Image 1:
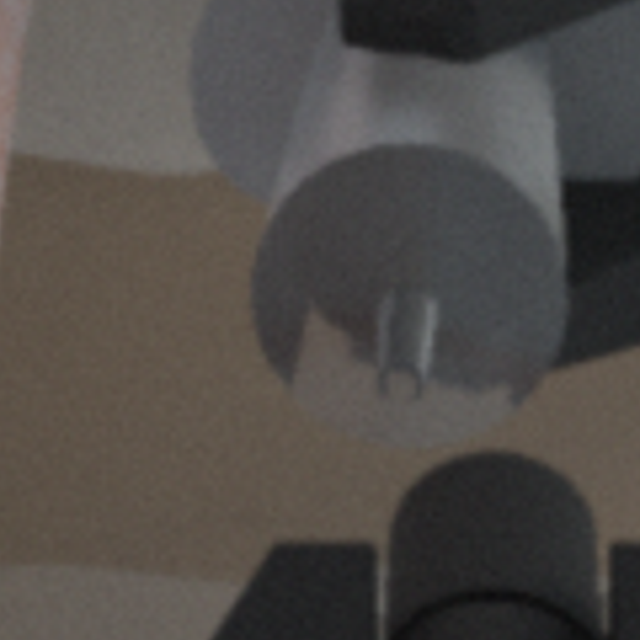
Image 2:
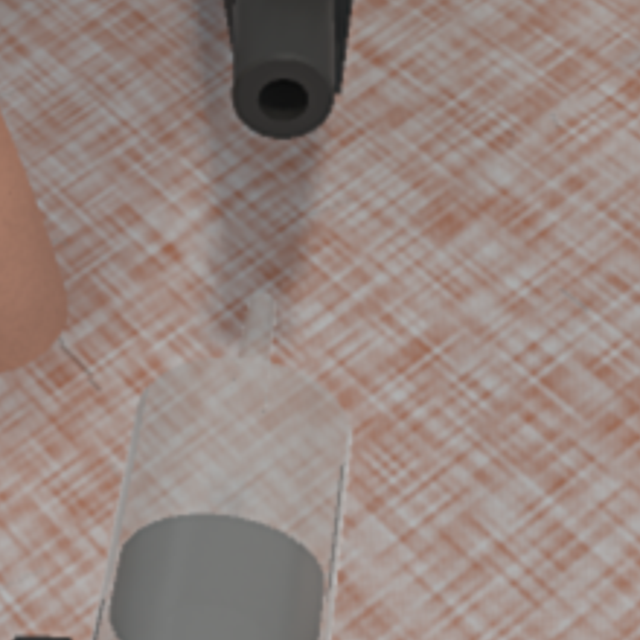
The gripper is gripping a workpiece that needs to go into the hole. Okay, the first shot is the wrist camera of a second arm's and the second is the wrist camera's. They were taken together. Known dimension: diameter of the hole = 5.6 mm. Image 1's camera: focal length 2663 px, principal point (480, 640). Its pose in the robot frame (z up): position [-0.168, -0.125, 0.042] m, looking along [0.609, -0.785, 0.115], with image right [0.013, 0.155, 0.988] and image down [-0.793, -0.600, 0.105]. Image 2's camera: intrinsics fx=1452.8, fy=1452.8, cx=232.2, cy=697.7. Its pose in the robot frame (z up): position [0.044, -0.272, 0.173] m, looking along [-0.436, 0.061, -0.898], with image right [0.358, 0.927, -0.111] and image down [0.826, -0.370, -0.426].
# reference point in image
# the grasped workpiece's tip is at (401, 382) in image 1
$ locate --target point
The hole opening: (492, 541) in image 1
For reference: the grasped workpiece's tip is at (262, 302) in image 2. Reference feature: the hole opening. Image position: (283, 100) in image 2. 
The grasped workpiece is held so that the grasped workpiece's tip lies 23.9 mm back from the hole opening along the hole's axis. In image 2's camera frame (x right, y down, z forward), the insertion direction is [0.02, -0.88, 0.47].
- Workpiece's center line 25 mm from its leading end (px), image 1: (412, 265)
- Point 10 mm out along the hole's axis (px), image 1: (492, 458)
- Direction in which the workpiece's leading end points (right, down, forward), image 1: [-0.01, 0.42, -0.91]
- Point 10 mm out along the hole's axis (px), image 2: (282, 165)
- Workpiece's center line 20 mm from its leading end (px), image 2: (239, 454)
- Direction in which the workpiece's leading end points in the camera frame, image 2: [0.12, -0.87, 0.47]
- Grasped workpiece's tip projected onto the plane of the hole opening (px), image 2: (264, 141)
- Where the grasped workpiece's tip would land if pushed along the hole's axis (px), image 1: (387, 568)
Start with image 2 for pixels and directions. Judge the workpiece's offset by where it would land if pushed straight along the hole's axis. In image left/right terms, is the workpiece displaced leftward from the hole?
Yes
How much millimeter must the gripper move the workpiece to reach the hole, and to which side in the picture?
2 mm to the right
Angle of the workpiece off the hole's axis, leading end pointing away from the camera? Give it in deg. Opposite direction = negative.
0
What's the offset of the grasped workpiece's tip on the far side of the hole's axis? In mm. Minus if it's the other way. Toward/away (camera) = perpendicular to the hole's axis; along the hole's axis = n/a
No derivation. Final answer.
6
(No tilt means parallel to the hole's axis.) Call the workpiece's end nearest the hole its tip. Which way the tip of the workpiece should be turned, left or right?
It should be turned to the left.
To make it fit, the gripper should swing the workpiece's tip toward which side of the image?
Left
